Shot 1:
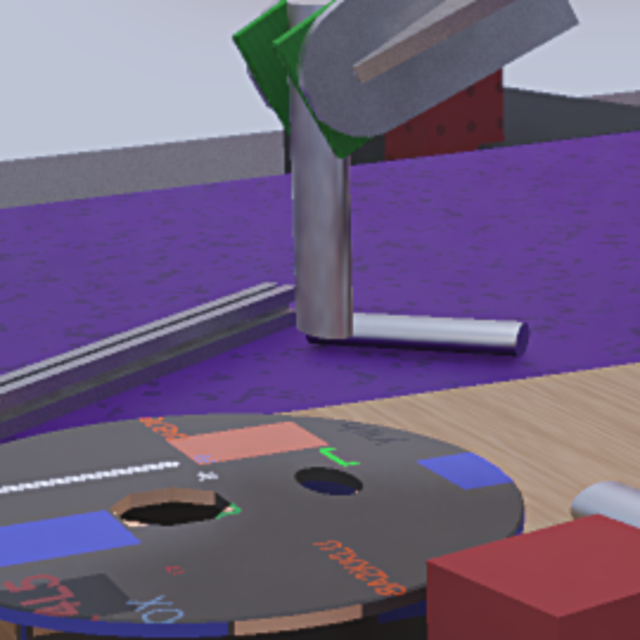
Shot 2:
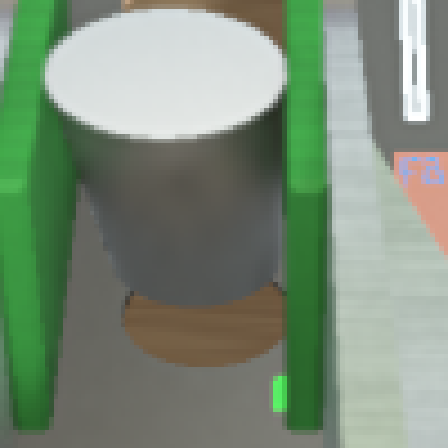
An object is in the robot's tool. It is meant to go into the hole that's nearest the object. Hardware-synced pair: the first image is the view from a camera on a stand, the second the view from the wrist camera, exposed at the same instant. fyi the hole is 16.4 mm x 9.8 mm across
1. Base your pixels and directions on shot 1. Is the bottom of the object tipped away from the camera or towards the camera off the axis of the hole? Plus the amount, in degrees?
0°

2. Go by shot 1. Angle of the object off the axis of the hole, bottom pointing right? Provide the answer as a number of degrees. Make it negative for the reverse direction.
0
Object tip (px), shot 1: (324, 329)
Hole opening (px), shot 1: (328, 481)
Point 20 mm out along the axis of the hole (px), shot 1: (325, 362)
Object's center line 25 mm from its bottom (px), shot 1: (320, 176)
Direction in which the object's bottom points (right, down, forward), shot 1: [0.04, 0.98, 0.18]
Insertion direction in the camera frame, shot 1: [0.04, 0.98, 0.18]
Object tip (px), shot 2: (196, 258)
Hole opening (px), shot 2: (207, 314)
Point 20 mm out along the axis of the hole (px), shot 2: (200, 272)
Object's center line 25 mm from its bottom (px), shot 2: (184, 186)
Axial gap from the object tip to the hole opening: 25.6 mm
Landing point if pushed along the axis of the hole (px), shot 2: (205, 314)
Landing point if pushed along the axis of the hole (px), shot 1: (328, 481)
